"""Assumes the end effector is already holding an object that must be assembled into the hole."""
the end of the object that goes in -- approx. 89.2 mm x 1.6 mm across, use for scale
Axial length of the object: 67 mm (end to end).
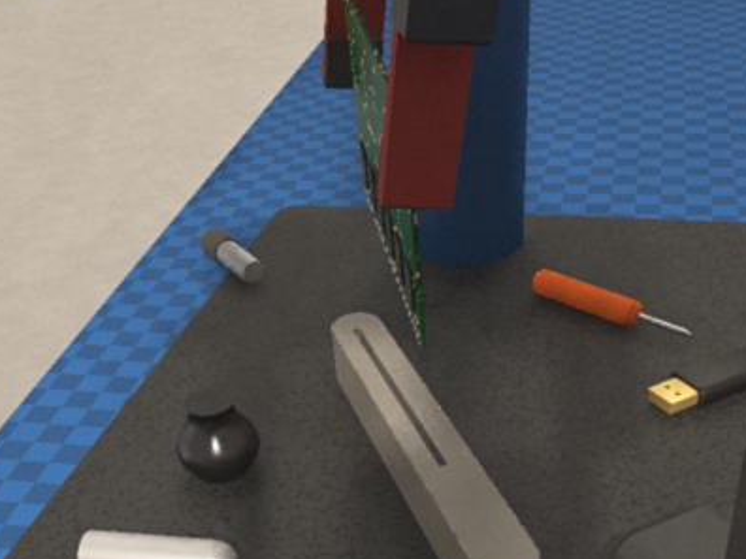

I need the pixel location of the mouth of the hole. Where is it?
(395, 390)
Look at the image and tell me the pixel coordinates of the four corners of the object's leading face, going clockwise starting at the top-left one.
(366, 198), (370, 197), (425, 343), (419, 345)
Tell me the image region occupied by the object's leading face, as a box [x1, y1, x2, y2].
[366, 197, 425, 345]
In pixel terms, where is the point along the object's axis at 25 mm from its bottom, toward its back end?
(386, 191)
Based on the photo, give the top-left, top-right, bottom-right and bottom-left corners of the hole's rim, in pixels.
(353, 331), (360, 329), (446, 462), (438, 464)
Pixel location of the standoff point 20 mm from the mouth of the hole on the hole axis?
(392, 337)
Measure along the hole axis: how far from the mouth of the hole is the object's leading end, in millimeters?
39.8 mm
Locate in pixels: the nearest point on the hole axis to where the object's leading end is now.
(388, 279)
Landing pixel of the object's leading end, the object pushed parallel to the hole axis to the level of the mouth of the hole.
(399, 374)
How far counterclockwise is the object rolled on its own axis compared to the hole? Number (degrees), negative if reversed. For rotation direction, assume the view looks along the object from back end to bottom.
-7.6
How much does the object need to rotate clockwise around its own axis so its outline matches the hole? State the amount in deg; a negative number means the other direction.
-7.6
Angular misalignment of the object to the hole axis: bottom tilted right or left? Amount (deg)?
1.7 deg right
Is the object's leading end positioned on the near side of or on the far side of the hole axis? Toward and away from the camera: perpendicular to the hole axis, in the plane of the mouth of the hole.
far side
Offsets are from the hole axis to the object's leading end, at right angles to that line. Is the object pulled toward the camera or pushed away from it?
pushed
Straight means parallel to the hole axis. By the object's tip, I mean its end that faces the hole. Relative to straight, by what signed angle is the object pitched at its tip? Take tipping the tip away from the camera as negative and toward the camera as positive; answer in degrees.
-7.2°
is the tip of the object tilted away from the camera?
yes
